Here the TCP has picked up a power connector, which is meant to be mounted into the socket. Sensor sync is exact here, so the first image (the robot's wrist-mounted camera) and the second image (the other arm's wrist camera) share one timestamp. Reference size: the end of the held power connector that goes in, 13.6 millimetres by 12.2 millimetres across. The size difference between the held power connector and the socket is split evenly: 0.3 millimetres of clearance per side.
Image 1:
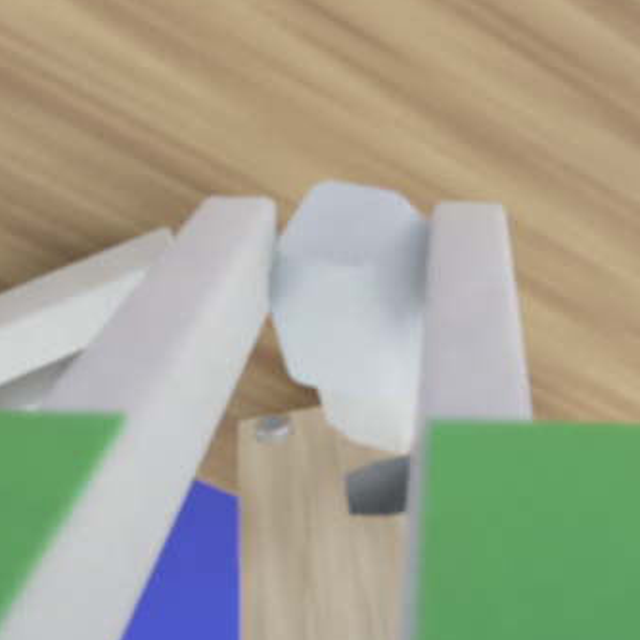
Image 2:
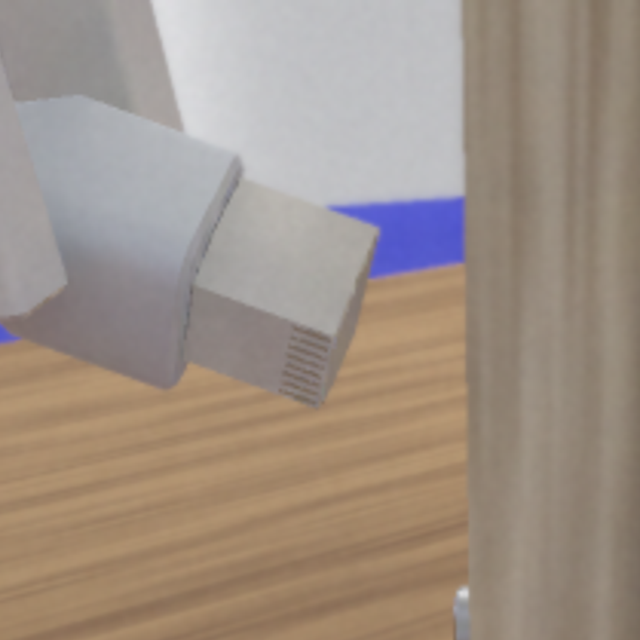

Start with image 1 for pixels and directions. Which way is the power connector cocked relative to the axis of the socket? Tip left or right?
right
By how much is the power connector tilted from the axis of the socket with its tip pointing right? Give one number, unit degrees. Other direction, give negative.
2
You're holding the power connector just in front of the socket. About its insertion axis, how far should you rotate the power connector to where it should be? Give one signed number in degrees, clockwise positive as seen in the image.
-31°
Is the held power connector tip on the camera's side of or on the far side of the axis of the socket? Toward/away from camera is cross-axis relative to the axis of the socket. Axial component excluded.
camera's side
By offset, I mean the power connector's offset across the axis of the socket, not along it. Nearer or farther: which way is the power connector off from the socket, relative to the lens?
Nearer
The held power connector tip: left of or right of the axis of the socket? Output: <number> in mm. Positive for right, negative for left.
0.8
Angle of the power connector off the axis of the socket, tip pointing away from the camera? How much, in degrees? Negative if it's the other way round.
20
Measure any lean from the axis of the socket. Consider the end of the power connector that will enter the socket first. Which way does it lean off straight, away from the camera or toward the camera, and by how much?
Away from the camera, 20°
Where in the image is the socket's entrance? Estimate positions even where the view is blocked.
(390, 485)
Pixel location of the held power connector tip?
(382, 406)
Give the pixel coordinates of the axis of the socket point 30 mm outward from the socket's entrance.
(358, 298)
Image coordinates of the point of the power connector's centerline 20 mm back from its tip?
(360, 307)
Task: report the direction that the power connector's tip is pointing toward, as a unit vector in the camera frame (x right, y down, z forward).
[0.09, 0.73, 0.68]
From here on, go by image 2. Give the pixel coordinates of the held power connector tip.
(348, 327)
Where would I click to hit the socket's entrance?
(501, 349)
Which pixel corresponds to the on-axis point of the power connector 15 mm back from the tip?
(191, 270)
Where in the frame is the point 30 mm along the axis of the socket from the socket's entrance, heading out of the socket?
(176, 344)
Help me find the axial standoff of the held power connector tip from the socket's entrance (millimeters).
14.0
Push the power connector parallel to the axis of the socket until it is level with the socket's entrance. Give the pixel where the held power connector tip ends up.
(502, 329)
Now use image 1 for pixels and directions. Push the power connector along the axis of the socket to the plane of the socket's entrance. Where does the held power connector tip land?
(396, 490)
